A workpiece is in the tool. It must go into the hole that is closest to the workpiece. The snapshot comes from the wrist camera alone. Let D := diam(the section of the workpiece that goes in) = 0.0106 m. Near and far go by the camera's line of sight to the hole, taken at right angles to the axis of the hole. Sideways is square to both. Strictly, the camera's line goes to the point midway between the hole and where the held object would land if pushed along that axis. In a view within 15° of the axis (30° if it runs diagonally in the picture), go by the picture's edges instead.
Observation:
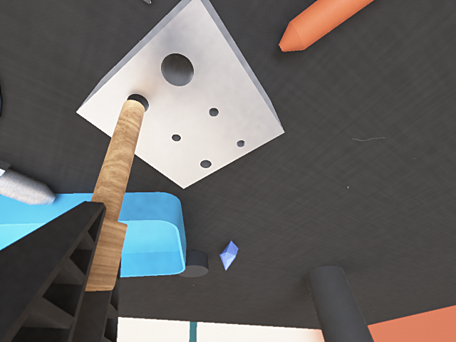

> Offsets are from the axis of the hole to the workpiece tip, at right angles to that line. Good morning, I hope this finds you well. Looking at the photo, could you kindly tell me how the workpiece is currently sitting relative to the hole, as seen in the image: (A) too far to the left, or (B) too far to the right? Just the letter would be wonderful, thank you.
A
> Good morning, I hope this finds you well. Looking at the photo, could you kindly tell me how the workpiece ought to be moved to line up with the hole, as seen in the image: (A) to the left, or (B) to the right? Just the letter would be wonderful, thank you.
B
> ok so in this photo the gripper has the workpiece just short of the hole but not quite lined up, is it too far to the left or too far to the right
too far to the left
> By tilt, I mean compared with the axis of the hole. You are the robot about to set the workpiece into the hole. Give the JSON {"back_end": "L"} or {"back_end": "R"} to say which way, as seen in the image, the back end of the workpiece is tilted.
{"back_end": "R"}
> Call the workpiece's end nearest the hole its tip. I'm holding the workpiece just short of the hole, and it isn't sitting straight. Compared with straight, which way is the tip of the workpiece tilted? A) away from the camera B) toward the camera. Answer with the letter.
B
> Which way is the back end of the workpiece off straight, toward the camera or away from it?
Away from the camera, by 11°.
